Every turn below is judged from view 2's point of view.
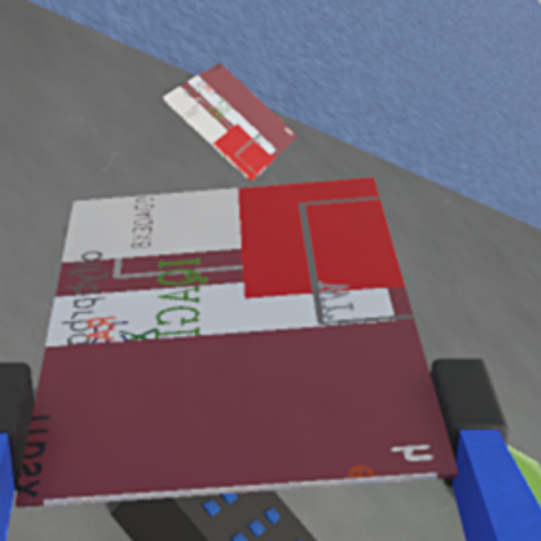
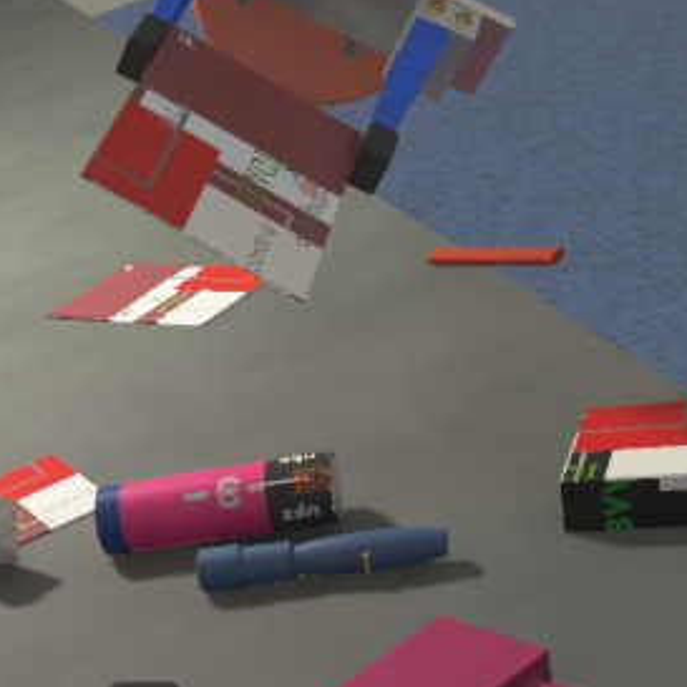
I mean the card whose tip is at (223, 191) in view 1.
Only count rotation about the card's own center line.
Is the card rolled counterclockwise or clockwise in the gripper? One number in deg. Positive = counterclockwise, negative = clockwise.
-4
